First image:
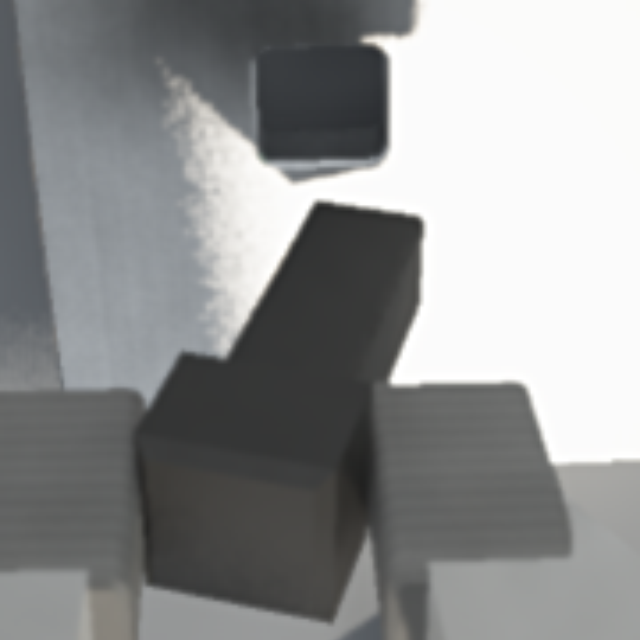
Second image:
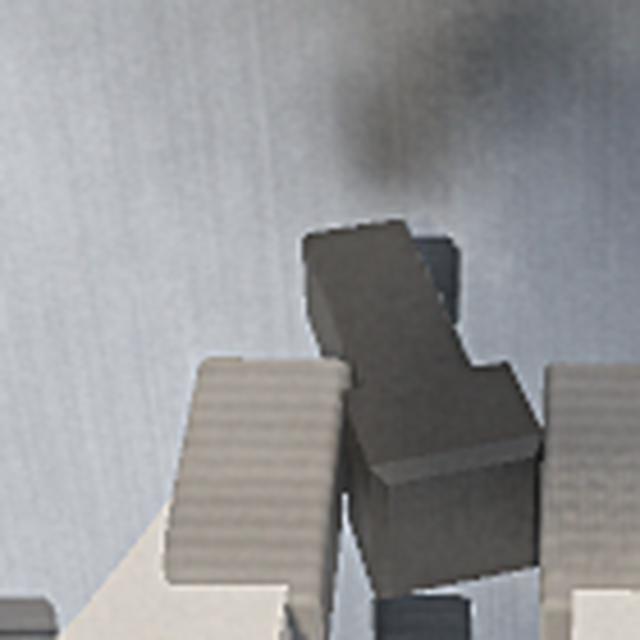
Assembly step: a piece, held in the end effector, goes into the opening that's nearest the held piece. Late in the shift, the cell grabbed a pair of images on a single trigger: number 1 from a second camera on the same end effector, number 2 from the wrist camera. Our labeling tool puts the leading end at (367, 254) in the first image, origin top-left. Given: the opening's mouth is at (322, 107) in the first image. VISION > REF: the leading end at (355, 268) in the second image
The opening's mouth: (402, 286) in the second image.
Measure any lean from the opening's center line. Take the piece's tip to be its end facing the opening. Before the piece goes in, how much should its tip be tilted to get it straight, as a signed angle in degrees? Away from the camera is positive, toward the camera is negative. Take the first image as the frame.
-3°
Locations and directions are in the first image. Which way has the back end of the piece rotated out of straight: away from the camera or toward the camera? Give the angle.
Toward the camera, 3°
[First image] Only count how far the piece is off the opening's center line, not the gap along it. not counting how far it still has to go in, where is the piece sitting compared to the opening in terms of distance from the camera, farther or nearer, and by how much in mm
farther, 7.8 mm
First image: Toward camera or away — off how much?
7.8 mm away from the camera.
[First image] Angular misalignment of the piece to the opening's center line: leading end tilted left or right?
Right
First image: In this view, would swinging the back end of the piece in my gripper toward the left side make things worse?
Yes
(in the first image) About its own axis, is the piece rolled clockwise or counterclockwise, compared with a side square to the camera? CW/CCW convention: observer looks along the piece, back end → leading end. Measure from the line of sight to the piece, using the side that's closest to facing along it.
Counterclockwise
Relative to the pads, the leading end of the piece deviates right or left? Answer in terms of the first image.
Right
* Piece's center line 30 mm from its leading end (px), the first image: (244, 511)
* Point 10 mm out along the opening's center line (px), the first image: (329, 175)
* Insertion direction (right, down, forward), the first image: [-0.01, -0.63, 0.78]
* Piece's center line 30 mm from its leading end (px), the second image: (451, 501)
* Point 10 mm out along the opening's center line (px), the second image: (393, 352)
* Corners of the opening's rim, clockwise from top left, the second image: (342, 239), (456, 239), (460, 332), (349, 333)
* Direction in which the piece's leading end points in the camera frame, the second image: [-0.30, -0.53, 0.79]
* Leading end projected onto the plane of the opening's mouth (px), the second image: (365, 212)
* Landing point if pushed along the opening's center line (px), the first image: (359, 191)
